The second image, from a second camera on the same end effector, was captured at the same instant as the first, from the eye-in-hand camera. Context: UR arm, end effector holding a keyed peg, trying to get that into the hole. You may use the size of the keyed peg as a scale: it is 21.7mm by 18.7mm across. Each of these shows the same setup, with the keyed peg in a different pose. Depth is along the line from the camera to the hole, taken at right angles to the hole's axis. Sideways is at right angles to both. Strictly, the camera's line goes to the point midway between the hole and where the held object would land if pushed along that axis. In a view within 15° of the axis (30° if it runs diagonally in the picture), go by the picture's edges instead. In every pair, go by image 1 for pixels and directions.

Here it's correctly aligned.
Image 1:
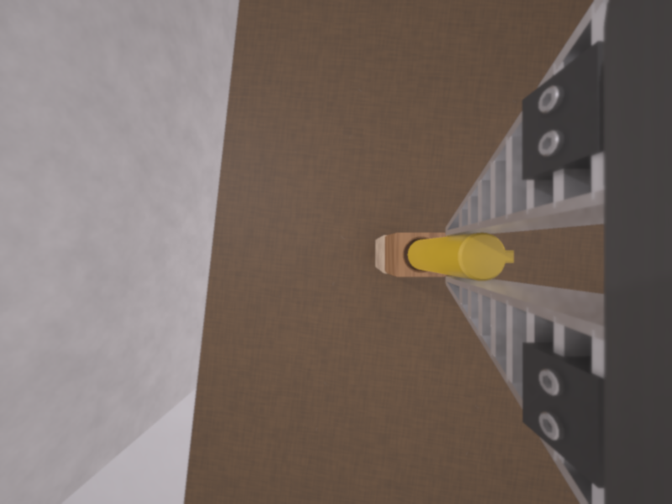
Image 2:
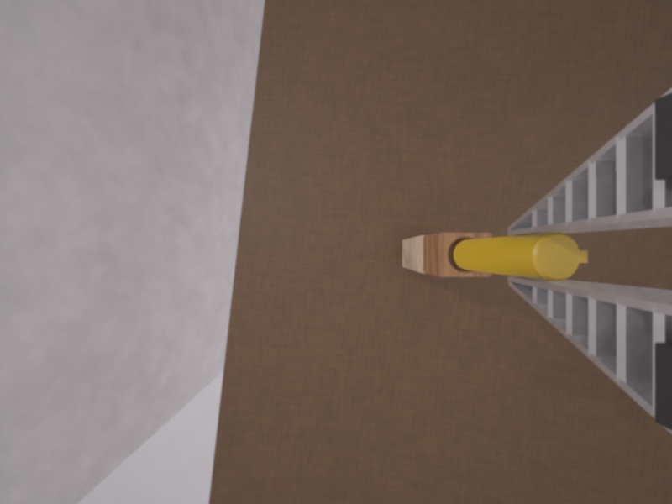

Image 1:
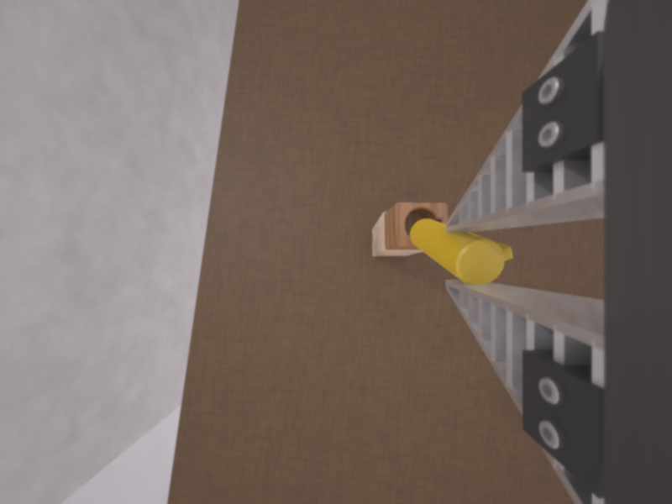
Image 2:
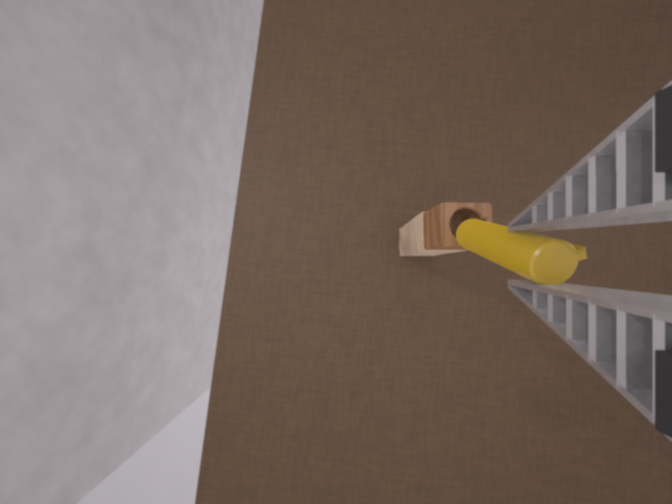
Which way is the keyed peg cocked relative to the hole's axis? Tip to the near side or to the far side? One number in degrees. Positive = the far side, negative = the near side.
10
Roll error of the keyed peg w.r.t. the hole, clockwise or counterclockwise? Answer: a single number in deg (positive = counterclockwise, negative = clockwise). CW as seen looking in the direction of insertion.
21
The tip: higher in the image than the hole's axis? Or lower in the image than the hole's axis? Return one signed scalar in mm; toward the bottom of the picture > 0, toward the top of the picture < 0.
6
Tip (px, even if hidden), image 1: [424, 233]
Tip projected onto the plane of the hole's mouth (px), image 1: [422, 234]
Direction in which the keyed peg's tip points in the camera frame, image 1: [-0.01, -0.24, 0.97]

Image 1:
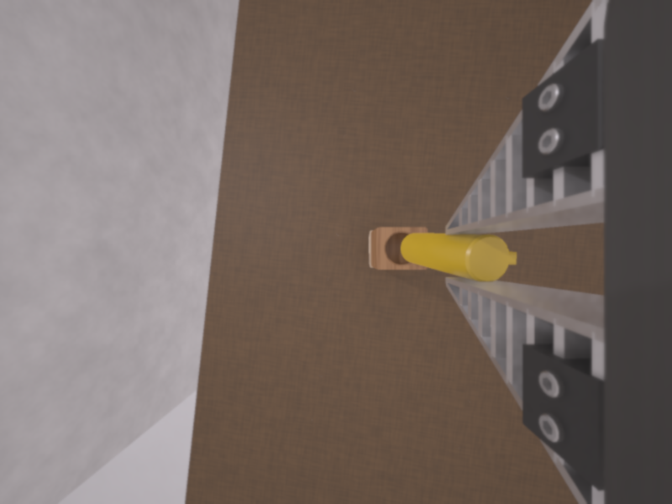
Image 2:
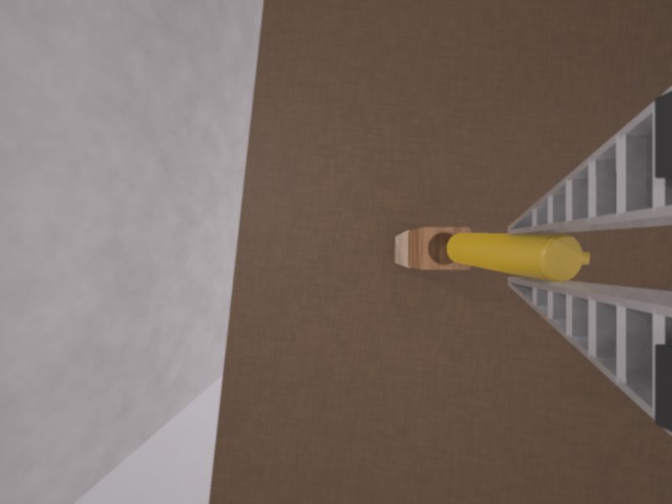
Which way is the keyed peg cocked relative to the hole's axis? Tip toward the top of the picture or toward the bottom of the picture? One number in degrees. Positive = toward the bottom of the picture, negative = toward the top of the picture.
-4
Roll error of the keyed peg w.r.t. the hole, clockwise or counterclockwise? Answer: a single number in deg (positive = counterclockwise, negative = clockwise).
0
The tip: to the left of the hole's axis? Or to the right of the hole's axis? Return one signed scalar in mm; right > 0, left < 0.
6
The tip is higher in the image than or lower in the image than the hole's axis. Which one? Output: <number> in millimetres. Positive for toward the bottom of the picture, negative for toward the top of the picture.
0
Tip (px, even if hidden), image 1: [414, 247]
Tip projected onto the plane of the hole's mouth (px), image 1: [410, 248]
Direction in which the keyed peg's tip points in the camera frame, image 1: [-0.14, -0.08, 0.99]

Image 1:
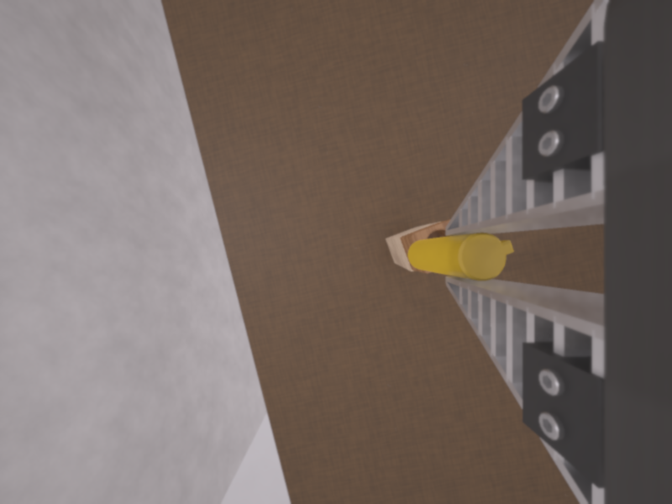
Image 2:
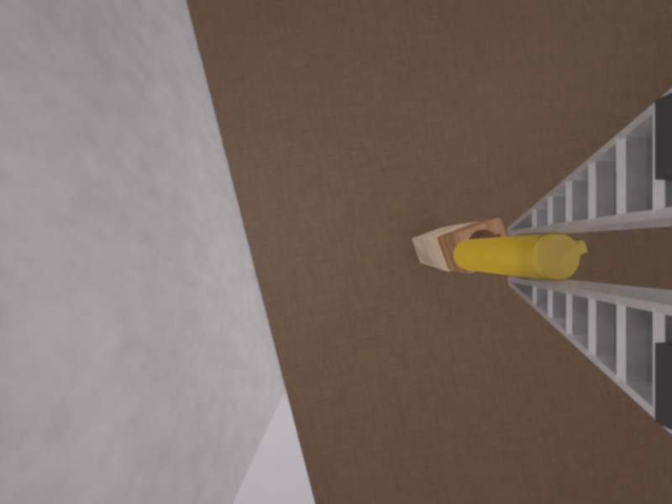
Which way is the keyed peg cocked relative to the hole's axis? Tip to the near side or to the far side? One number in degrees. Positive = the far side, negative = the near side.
0
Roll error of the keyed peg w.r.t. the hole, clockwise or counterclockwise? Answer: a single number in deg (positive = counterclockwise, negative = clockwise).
-1
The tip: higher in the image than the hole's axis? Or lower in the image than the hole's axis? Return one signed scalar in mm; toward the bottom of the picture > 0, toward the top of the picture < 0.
6
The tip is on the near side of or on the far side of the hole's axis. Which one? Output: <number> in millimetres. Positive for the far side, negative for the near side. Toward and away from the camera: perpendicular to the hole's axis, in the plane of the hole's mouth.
-17
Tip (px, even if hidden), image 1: [422, 254]
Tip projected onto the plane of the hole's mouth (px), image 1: [416, 254]
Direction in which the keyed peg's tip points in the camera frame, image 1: [-0.03, 0.00, 1.00]

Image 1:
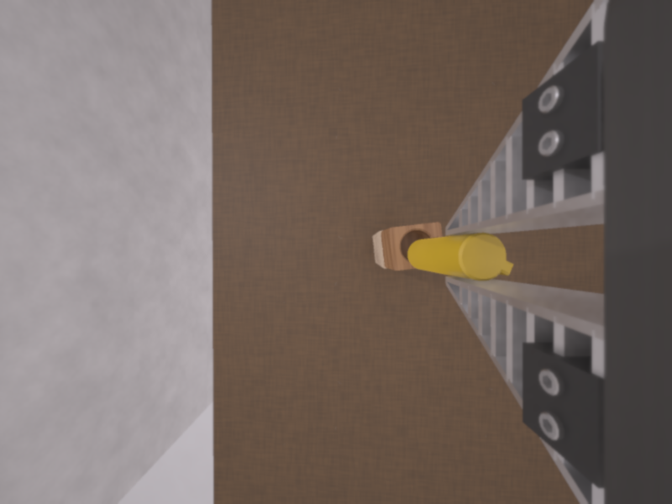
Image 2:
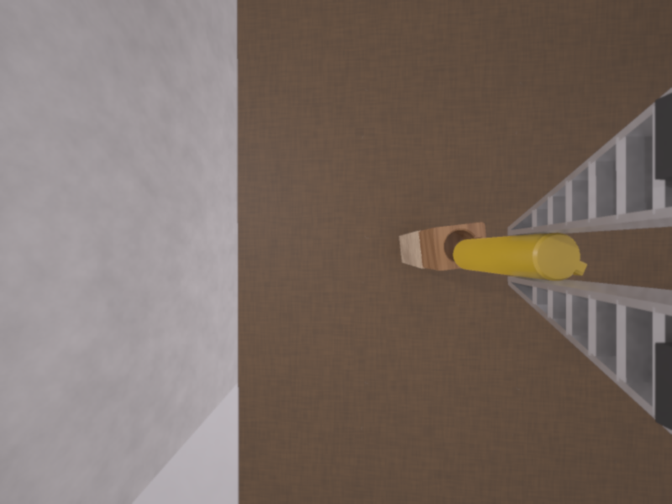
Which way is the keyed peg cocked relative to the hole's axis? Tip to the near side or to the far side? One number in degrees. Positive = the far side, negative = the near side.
0
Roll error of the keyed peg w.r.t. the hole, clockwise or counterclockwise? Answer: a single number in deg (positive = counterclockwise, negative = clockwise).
-31
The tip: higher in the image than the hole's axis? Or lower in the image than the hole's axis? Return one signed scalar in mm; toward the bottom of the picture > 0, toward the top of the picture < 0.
5
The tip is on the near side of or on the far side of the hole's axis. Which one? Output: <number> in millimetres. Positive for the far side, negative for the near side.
1
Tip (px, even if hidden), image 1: [421, 254]
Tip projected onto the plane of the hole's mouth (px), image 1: [419, 254]
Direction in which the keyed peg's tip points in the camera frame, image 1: [-0.03, 0.00, 1.00]

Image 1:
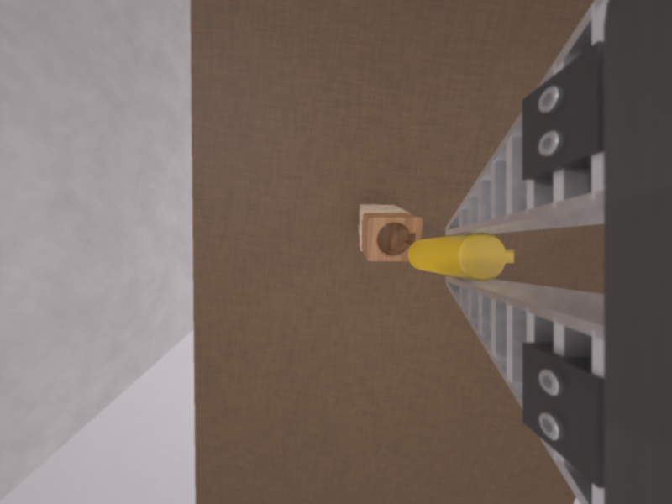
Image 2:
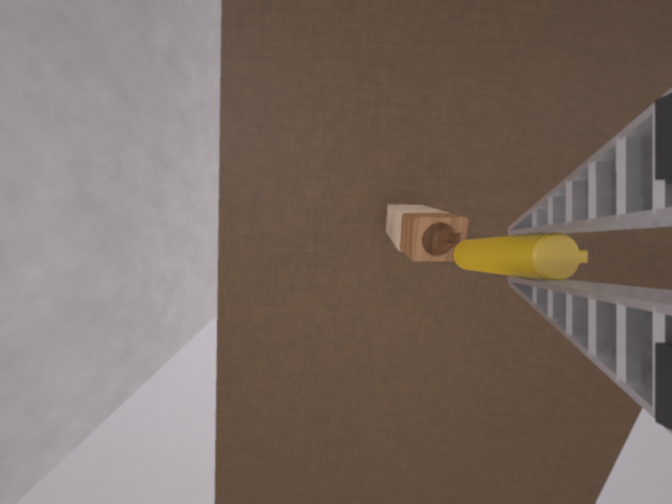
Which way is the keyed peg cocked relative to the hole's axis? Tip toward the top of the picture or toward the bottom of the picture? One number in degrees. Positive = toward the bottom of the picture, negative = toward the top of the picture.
14
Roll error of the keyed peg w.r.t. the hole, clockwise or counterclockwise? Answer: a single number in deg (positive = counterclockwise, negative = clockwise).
0
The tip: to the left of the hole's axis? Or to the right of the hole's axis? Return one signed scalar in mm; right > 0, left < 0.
17
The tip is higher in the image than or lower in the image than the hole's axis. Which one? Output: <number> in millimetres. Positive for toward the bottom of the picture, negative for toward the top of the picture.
9
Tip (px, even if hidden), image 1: [422, 254]
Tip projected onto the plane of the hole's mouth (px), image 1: [420, 253]
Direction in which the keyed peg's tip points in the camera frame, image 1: [-0.03, 0.00, 1.00]
